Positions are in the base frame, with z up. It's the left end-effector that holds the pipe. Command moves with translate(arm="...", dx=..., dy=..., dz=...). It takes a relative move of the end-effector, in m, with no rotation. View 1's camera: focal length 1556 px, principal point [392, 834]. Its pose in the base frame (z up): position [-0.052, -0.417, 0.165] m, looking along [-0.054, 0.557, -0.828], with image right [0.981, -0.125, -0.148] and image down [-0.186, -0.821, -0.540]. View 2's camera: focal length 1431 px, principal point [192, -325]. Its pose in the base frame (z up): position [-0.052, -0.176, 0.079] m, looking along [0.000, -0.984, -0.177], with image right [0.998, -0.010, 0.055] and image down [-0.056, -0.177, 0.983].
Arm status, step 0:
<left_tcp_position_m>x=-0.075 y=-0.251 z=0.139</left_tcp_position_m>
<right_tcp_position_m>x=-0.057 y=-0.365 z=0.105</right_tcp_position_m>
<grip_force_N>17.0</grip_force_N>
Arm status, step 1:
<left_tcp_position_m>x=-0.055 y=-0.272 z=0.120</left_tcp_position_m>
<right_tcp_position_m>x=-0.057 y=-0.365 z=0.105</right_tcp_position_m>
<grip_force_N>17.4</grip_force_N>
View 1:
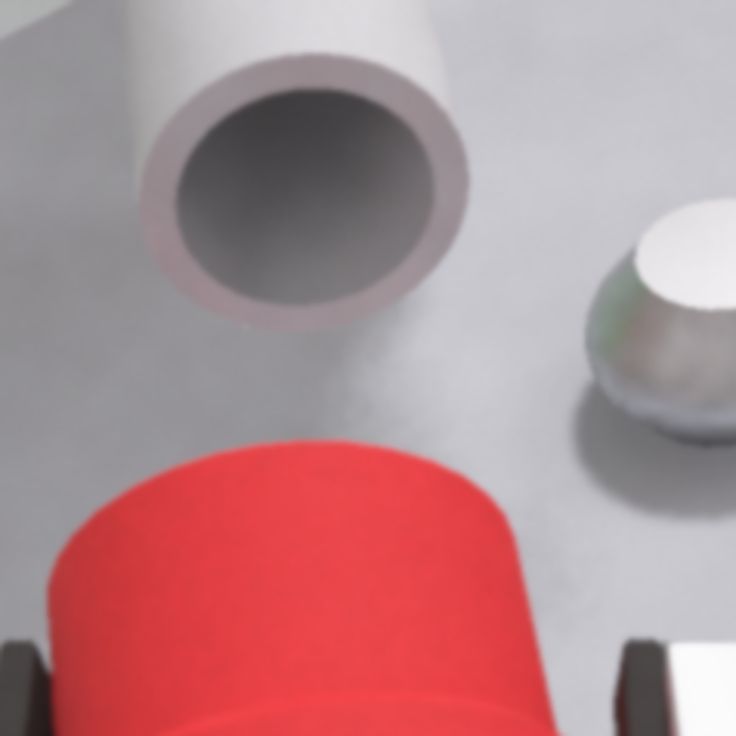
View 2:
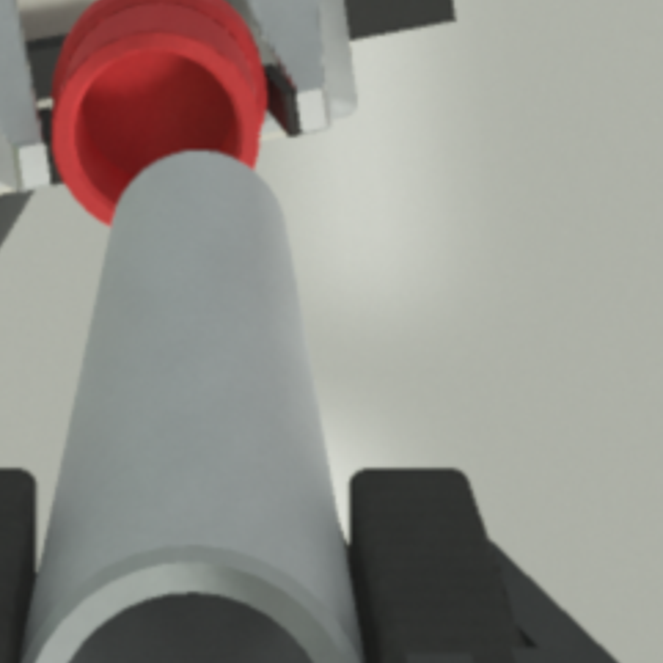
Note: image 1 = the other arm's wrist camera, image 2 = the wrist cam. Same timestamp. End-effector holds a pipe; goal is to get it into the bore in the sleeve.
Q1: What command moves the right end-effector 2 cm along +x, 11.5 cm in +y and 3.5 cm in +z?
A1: translate(arm="right", dx=0.020, dy=0.115, dz=0.035)
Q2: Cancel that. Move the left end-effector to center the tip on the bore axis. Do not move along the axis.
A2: translate(arm="left", dx=-0.005, dy=0.001, dz=-0.005)
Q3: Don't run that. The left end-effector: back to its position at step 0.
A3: translate(arm="left", dx=-0.020, dy=0.021, dz=0.019)
